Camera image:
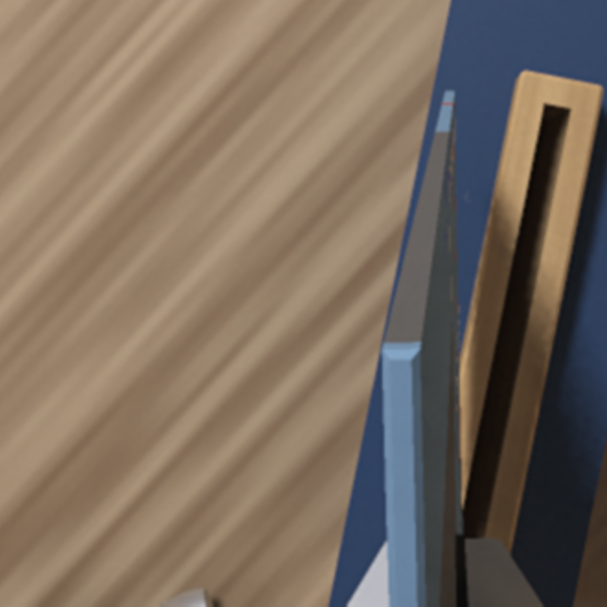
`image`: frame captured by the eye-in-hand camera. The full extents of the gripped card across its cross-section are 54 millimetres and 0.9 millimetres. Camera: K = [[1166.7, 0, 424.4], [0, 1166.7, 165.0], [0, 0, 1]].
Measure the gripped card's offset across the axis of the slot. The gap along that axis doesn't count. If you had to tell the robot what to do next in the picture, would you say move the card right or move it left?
I'd say move it right.
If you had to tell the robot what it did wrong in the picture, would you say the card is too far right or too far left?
I'd say it's too far left.
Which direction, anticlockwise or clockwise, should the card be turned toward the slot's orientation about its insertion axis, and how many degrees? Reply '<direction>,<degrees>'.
clockwise,12
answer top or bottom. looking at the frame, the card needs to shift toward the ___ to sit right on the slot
bottom
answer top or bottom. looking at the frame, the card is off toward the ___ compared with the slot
top
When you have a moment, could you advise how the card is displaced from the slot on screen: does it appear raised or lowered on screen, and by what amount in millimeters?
Raised, 1.6 mm
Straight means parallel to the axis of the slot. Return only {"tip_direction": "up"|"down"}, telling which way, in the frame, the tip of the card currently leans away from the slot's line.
{"tip_direction": "up"}
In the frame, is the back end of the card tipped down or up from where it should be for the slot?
down
